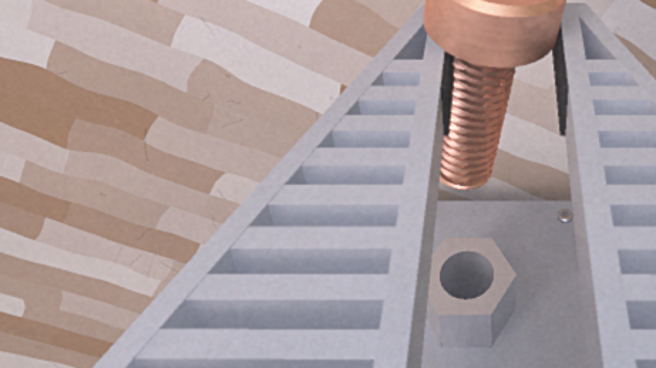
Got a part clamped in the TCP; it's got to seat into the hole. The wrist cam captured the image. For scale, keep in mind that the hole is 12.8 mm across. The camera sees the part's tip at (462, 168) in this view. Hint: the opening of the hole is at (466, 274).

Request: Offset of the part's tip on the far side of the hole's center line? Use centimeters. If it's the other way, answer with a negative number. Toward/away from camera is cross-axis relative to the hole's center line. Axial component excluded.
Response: -0.5
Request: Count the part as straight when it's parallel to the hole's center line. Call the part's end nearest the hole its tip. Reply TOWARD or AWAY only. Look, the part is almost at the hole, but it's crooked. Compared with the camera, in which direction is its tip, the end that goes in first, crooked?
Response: TOWARD
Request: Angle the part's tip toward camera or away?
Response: away
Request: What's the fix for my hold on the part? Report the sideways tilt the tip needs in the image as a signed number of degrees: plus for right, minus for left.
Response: 10°
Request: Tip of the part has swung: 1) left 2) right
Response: 1
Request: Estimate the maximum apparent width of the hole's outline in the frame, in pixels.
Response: 55 px
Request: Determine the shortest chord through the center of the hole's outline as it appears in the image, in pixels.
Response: 48 px
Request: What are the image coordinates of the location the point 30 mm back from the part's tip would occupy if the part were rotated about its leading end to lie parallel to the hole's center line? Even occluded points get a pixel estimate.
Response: (456, 48)
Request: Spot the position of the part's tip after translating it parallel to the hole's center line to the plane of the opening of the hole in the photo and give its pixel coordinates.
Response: (468, 295)
